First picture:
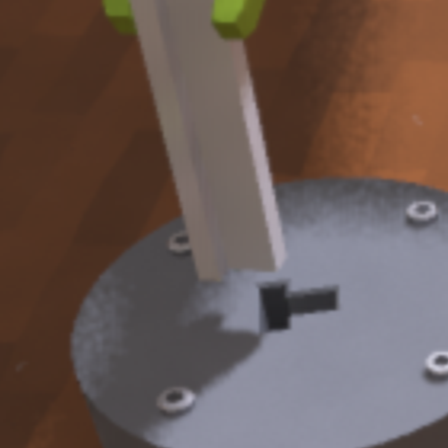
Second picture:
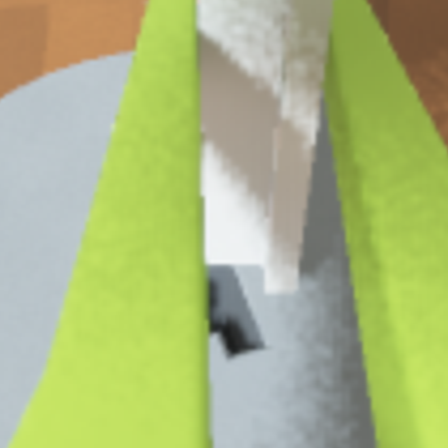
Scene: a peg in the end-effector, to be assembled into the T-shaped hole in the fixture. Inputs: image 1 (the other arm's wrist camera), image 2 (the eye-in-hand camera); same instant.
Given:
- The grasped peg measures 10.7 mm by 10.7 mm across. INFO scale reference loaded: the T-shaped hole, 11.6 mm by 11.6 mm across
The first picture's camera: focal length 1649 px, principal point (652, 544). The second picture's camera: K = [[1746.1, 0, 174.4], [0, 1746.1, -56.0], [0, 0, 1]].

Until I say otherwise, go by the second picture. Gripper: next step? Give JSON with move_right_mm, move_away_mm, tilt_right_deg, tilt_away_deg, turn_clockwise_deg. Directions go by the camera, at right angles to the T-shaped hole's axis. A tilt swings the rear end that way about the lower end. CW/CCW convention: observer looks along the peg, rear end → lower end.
{"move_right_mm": -4.5, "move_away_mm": -3.4, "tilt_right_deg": 0, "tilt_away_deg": 3, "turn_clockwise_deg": -19}
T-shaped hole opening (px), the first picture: (297, 302)
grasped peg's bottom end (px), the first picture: (247, 263)
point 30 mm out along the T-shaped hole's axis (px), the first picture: (255, 127)
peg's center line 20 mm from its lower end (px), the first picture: (219, 140)
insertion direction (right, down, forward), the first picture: [0.04, 0.70, 0.71]
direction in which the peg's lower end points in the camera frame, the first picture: [0.02, 0.73, 0.68]
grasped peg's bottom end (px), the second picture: (243, 247)
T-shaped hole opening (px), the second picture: (197, 312)
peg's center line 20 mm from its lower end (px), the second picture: (249, 156)
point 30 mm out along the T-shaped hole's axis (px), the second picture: (202, 171)
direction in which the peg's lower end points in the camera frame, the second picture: [0.00, 0.58, 0.81]
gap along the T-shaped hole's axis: 9 mm
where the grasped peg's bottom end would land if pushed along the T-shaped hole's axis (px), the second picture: (240, 287)
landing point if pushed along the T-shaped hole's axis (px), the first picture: (260, 313)
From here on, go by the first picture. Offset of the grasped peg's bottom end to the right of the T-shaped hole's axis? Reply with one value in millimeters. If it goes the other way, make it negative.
-6
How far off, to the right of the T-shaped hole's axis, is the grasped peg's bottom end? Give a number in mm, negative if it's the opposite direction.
-6
